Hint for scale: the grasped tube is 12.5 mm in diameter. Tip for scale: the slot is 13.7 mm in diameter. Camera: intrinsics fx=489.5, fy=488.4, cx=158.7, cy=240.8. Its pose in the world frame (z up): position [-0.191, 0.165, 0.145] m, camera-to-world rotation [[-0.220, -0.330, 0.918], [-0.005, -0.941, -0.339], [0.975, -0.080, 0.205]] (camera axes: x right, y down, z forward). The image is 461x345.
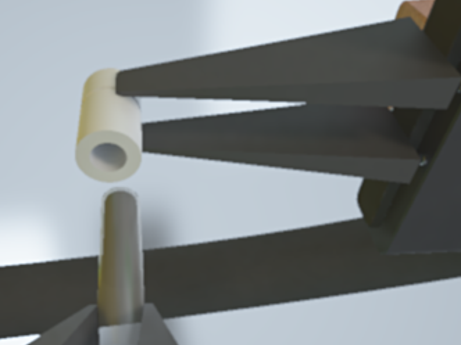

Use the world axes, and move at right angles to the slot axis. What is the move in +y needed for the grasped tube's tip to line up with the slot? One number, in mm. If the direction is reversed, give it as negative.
-3.8
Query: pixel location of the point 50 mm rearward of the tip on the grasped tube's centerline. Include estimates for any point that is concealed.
(121, 334)
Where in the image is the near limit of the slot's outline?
(108, 142)
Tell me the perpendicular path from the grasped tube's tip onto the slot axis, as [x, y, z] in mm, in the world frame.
[3.0, -3.8, -4.6]
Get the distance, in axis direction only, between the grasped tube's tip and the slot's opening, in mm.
26.6 mm
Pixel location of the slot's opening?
(108, 157)
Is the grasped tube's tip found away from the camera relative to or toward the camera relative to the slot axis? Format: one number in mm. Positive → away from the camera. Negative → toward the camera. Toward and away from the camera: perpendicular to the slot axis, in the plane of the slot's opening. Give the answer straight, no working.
-4.7
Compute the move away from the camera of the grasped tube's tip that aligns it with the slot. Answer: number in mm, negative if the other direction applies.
+4.7
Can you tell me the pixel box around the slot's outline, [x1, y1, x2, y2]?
[89, 142, 126, 171]
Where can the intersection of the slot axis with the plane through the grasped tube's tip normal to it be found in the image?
(105, 209)
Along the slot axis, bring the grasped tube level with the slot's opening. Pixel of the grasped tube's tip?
(121, 148)
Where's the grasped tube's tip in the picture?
(120, 199)
